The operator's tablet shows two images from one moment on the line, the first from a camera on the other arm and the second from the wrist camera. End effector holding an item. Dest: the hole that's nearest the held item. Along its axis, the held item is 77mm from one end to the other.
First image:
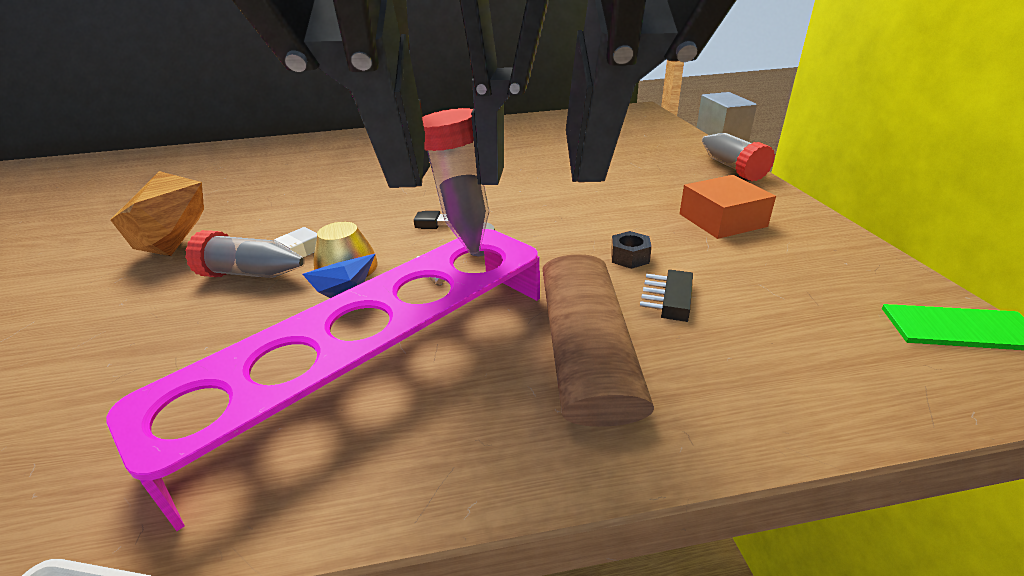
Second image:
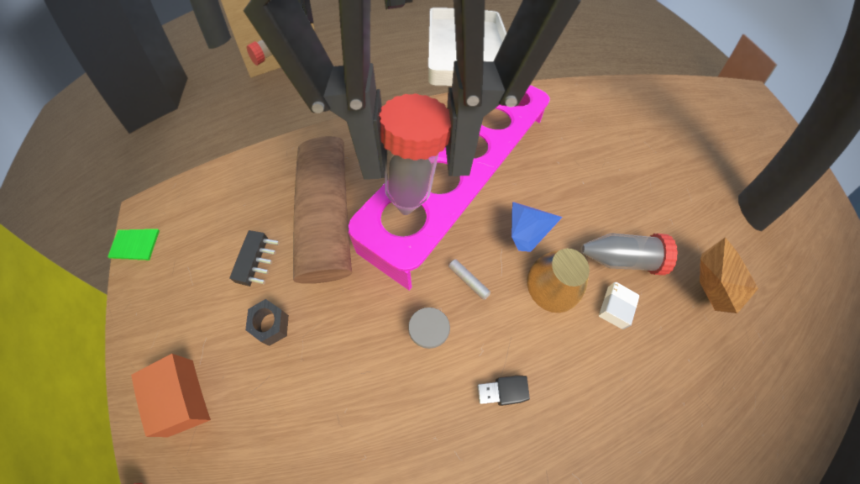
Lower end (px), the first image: (474, 251)
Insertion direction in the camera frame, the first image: [0.04, 0.83, 0.56]
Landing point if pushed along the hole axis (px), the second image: (405, 214)
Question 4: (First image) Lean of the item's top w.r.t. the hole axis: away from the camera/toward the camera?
Away
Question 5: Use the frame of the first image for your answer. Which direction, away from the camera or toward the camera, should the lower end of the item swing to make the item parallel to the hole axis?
Away
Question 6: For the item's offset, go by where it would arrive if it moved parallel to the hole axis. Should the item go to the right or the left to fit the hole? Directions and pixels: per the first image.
It should go to the right.
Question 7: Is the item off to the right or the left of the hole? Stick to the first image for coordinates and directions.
It's off to the left.
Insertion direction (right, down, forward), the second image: [0.00, 0.46, 0.89]
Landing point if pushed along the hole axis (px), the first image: (475, 257)
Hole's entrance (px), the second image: (403, 214)
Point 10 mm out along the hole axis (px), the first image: (476, 242)
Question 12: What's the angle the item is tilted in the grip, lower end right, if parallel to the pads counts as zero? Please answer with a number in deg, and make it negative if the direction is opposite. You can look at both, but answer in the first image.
6.3
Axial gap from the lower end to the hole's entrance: 4.3 mm
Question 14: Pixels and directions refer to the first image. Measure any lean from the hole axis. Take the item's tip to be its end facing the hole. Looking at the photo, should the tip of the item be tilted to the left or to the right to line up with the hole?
To the left.
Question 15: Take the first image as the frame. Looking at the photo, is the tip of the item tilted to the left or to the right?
To the right.
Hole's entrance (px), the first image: (477, 257)
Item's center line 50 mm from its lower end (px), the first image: (456, 169)
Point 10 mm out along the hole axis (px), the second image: (402, 205)
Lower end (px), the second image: (405, 210)
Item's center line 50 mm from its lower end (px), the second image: (411, 156)
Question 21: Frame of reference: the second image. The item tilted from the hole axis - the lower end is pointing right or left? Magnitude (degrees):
Left, 6.2 degrees
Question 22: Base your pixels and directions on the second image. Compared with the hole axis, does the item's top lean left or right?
Right
